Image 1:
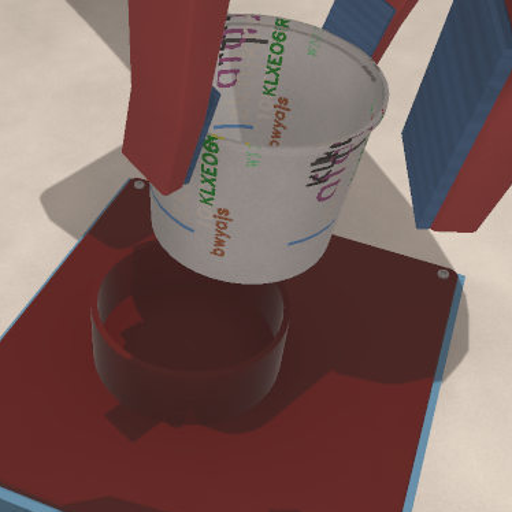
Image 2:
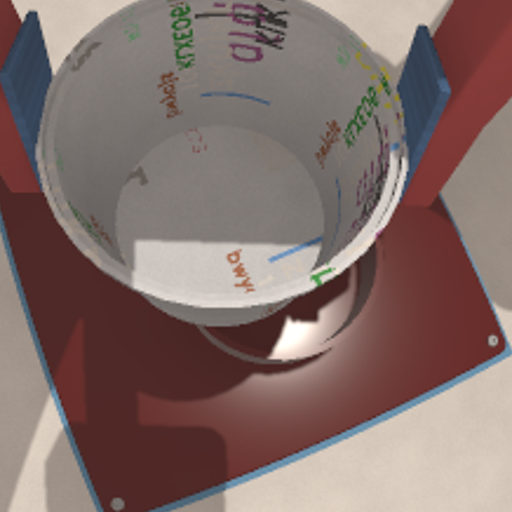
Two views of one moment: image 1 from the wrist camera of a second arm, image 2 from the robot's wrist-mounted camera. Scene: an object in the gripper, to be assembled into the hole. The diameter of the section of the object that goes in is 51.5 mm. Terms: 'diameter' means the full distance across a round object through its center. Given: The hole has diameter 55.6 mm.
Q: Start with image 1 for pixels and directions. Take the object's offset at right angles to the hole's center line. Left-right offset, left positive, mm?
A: -12.2 mm

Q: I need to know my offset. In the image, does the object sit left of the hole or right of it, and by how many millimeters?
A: Right of it, 12.2 mm

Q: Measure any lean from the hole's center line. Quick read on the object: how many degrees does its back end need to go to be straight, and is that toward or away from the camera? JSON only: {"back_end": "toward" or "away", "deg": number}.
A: {"back_end": "away", "deg": 2}

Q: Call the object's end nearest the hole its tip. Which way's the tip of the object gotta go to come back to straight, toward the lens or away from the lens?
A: Toward

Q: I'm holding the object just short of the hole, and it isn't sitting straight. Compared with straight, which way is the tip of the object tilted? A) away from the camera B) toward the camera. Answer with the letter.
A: A

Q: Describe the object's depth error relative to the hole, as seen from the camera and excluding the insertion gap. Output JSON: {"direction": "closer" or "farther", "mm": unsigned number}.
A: {"direction": "farther", "mm": 11.6}
